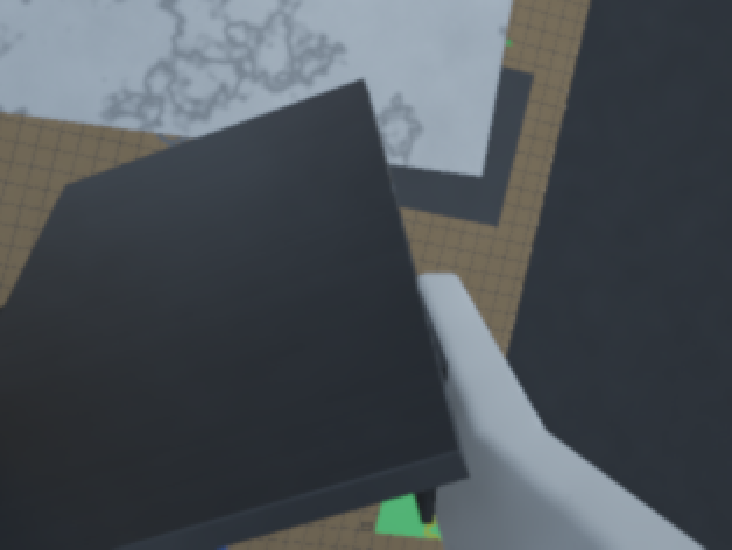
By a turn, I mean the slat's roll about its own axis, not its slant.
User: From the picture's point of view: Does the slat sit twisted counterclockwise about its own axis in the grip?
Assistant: Yes

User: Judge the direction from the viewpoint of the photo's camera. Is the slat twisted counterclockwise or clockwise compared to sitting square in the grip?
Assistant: Counterclockwise

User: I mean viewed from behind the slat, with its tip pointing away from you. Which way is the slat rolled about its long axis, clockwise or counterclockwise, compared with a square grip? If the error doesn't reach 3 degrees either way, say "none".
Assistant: Counterclockwise
